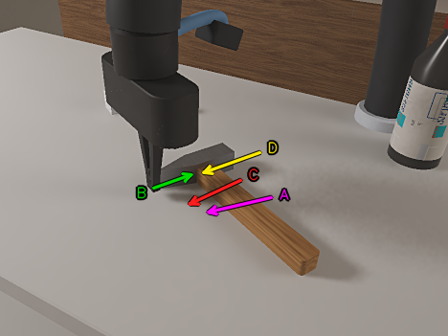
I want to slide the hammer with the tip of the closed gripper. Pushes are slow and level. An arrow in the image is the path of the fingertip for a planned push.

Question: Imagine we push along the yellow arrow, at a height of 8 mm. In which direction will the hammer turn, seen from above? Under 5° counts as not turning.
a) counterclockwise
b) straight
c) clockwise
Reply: b
